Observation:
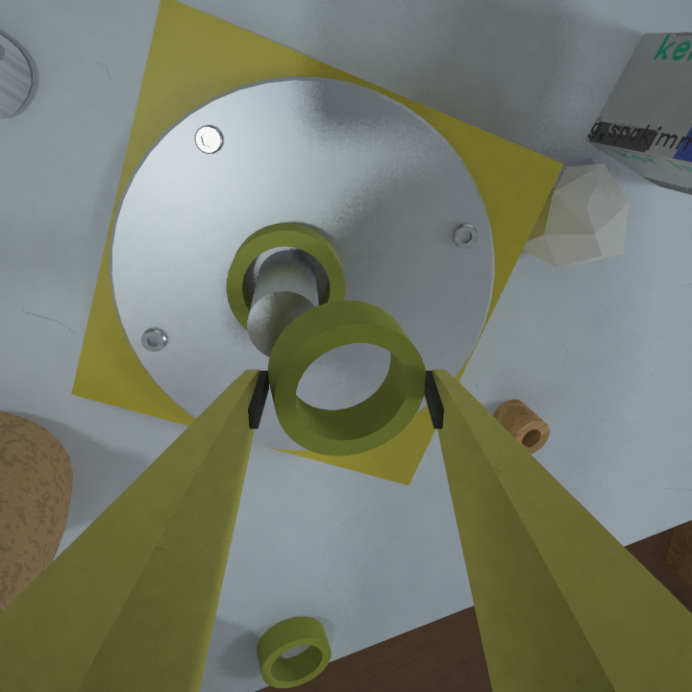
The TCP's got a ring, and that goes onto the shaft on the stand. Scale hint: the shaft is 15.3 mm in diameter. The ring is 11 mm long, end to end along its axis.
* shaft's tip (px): [284, 326]
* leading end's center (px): [339, 365]
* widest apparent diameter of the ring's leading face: 144 px
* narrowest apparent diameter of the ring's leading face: 120 px
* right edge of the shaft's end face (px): [321, 324]
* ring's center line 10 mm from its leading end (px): [351, 391]
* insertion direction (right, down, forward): [-0.08, -0.38, 0.92]
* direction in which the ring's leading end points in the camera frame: [-0.23, -0.47, 0.85]
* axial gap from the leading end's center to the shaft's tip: 4.6 mm
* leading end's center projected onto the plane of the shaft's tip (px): [338, 356]
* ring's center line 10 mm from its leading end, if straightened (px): [343, 387]
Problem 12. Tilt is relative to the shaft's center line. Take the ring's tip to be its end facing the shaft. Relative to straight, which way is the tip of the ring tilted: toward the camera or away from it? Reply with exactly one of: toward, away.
toward
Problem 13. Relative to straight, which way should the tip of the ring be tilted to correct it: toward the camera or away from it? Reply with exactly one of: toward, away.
away
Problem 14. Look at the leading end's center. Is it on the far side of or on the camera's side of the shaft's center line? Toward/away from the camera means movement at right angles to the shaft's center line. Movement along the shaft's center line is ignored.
far side
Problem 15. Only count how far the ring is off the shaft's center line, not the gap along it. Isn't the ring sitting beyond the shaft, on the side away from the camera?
Yes
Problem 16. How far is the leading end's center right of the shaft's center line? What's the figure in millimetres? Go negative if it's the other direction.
10.8
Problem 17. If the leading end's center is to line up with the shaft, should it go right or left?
left
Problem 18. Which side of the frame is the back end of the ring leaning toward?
Right
